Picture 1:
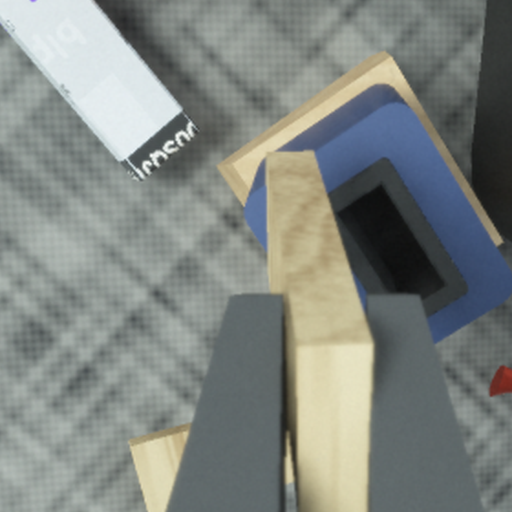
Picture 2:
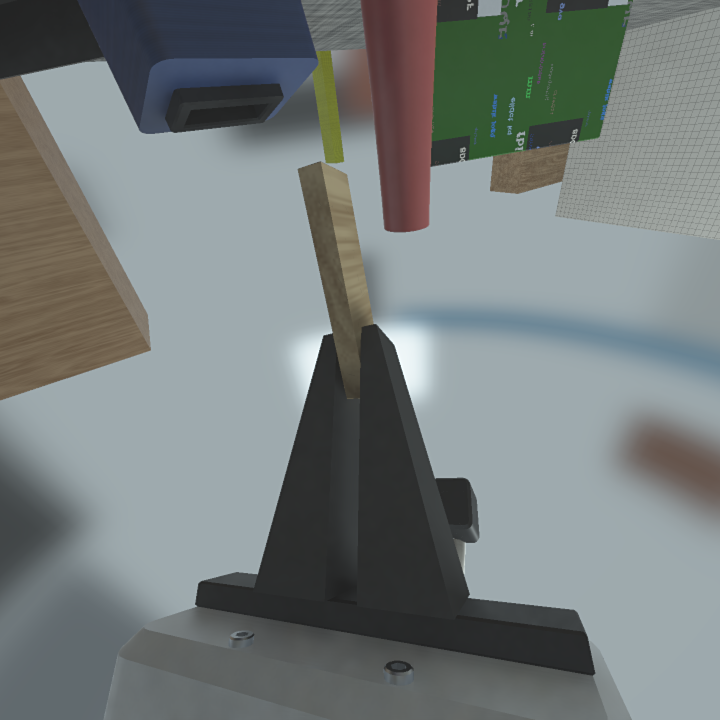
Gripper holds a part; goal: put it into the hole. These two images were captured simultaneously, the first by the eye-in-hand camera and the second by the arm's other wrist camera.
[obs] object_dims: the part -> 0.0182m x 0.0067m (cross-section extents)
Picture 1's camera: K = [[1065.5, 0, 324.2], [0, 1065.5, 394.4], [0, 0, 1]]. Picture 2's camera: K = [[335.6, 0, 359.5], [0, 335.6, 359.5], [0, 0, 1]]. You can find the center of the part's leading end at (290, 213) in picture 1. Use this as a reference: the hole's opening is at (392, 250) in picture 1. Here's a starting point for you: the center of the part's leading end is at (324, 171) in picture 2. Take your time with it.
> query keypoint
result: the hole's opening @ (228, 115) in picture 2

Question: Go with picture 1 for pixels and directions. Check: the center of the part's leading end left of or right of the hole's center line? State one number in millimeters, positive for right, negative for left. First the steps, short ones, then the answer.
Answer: Leading end at (290, 213), hole at (392, 250)
Gap along the axis ≈ 18.0 mm
Pushed straight in, it lands at (292, 192)
Its miss has a component of 99.6 px left
Scale that way ≈ 6.2 px/mm
Offset = 99.6 / 6.2 = 16.1 mm
=> -16.1

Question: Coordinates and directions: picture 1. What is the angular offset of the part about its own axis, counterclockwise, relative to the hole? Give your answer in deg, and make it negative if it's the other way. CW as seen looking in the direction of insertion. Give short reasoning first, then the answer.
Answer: Across its leading end, its midline runs from (267, 214) to (313, 213)
Matched to the hole, that would run from (271, 226) to (309, 201)
So it's rolled about 33° clockwise
=> -33

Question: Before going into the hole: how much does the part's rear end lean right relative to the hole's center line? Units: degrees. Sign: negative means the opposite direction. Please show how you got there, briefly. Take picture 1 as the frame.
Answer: Leading end at (290, 213)
50 mm back along its center line: (320, 368)
If it were straight, that would be at (278, 310)
The difference has a component of 42.3 px right
At about 9.88 px/mm, that's 42.3 / 9.88 = 4.3 mm
Its rear end leans asin(4.3 / 50) = 5° that way, so its leading end points left
=> 5

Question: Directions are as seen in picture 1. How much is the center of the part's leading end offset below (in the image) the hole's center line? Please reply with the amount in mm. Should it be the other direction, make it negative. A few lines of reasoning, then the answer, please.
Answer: Leading end at (290, 213), hole at (392, 250)
Gap along the axis ≈ 18.0 mm
Pushed straight in, it lands at (292, 192)
Its miss has a component of 58.5 px up in the image
Scale that way ≈ 6.16 px/mm
Offset = 58.5 / 6.16 = 9.5 mm
=> -9.5

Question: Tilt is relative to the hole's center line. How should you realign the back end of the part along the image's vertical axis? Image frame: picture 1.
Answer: Tilt it up

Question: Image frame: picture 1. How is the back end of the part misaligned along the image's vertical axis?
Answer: Tilted down
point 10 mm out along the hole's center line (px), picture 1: (396, 265)
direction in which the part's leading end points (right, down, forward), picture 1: [-0.09, -0.47, 0.88]
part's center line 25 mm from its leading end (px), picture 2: (342, 264)
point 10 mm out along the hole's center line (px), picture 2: (245, 159)
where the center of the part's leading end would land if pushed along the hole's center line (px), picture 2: (299, 94)
